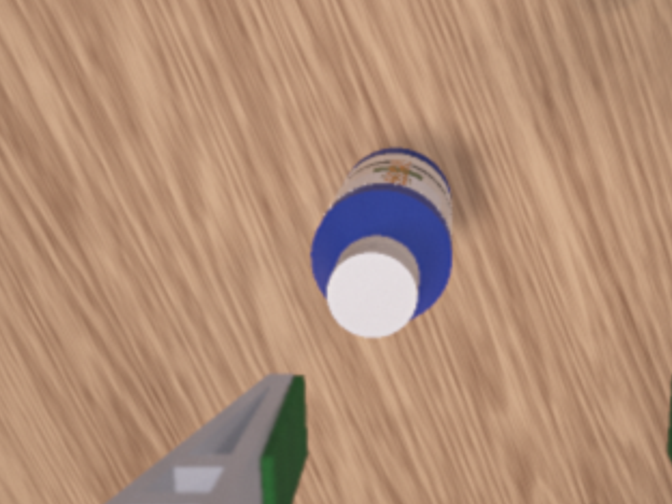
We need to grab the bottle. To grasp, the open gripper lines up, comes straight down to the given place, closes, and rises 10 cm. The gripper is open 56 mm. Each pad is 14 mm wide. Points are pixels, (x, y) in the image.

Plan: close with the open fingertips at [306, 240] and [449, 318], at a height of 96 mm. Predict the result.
It's held firmly, and lifts cleanly.
